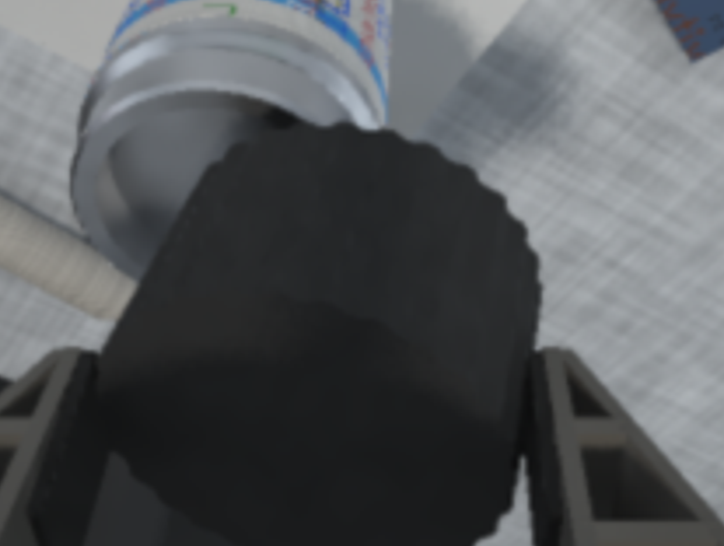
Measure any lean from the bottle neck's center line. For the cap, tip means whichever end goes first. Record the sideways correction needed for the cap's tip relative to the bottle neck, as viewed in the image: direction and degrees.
Left, 11°
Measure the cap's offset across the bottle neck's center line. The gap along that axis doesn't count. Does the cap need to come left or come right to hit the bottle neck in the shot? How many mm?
Left, 22.5 mm
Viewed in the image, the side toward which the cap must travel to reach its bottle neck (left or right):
Left
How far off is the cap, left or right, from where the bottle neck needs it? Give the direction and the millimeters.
22.5 mm right
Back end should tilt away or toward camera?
toward
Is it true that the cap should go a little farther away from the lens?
Yes
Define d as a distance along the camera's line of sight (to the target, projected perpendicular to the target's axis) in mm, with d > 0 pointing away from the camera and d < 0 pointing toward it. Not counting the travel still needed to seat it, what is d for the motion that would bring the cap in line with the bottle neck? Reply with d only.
4.6
